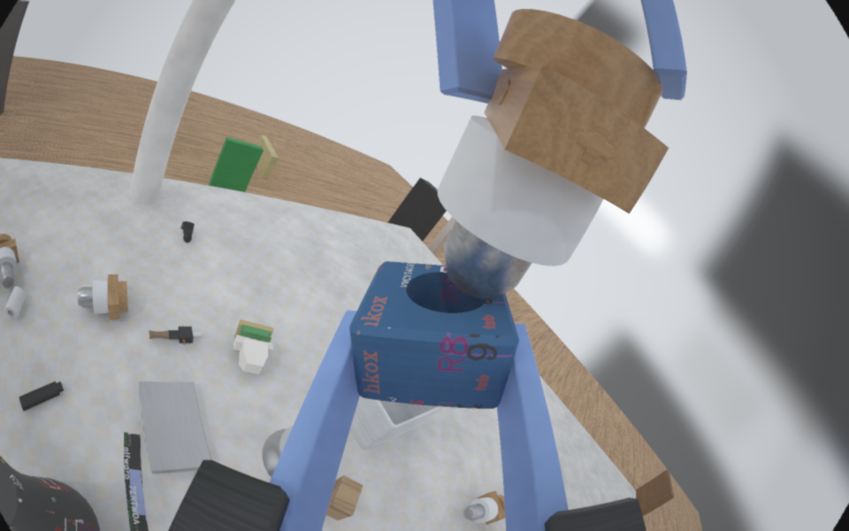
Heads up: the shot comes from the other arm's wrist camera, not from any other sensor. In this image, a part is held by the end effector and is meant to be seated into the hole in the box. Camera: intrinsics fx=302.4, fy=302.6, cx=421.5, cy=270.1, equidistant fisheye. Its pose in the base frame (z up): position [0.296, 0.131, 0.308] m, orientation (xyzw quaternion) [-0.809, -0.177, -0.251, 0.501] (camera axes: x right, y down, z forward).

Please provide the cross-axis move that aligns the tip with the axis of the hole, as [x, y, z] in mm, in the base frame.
[-5.9, -1.6, -3.9]
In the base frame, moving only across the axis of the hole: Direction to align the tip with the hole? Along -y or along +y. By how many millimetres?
-y, 1.6 mm
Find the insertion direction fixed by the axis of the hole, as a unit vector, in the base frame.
[0.55, 0.00, -0.84]
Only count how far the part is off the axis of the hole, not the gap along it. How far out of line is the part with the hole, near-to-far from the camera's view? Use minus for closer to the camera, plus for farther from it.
+2.5 mm
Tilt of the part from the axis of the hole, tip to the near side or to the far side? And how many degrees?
Far side, 11°
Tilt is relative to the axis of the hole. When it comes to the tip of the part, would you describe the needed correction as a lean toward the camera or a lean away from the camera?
Toward
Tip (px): (473, 277)
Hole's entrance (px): (447, 290)
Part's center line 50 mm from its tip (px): (564, 103)
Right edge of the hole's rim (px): (488, 294)
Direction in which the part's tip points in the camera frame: [-0.31, 0.73, 0.60]
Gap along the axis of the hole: 3.4 mm
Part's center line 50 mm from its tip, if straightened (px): (492, 85)
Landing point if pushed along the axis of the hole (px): (472, 288)
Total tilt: 20°
